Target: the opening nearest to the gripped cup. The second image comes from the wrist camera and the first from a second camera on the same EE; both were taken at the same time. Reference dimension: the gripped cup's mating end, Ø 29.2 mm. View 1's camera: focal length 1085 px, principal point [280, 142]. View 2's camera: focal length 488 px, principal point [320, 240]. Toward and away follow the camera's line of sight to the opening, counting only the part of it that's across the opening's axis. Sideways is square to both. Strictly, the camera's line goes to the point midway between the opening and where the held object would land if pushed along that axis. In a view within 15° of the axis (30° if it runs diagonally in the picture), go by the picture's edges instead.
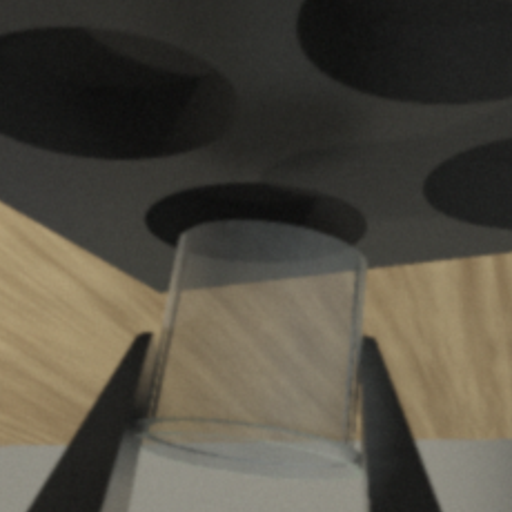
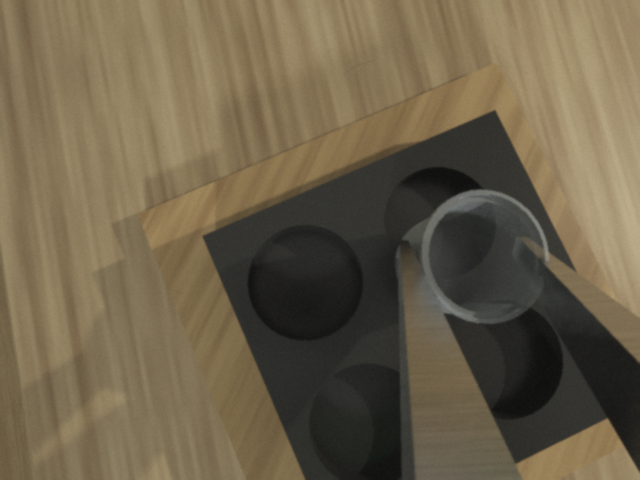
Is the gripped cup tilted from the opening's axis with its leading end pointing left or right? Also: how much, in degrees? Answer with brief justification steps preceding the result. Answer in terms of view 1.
Leading end at [272, 256]
30 mm back along its center line: [245, 453]
If it were straight, that would be at [266, 455]
The difference has a component of 21.2 px left
At about 6.99 px/mm, that's 21.2 / 6.99 = 3.0 mm
Its rear end leans asin(3.0 / 30) = 6° that way, so its leading end points right
=> right, 6°
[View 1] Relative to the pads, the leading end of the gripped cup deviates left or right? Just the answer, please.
right
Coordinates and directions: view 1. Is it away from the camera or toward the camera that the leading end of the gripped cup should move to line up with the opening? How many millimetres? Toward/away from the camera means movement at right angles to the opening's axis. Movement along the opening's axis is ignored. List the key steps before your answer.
View 1: leading end at [272, 256], opening at [256, 226]
View 2: leading end at [440, 265], opening at [440, 221]
Let g be the gap along the axis, d the offset away from view 1's camera, and s the offset to the right in view 1
s ≈ 2.9 mm
In view 1 it looks 4.5 mm out along the axis: 0.93 g + 0.36 d = 4.5
In view 2 it looks 11.7 mm across the axis (down is positive): -0.85 d - 0.52 s = 11.7
Solving: g = 10.9 mm, d = -15.5 mm
=> away, 15.5 mm
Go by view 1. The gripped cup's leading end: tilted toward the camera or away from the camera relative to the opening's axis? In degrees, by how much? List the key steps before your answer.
If it were straight, the gripped cup would be seen about 71° from end-on
It's seen about 71° from end-on
Its rear end leans 71 - 71 = 0°
=> 0°
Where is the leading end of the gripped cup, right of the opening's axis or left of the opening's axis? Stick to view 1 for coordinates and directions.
right
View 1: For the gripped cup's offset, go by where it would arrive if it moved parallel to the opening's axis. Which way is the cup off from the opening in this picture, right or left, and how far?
Right, 2.9 mm
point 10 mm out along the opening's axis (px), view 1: [253, 282]
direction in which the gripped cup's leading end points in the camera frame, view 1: [0.13, -0.90, 0.42]
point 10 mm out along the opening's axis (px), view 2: [448, 216]
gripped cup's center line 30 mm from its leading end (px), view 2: [485, 255]
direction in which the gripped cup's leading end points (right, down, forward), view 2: [-0.13, 0.13, 0.98]
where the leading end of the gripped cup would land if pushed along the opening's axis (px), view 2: [431, 267]
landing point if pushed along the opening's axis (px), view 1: [274, 192]
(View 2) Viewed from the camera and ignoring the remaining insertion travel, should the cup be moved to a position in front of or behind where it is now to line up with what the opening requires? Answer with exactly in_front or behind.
behind
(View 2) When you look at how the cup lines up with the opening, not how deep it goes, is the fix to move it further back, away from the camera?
Yes
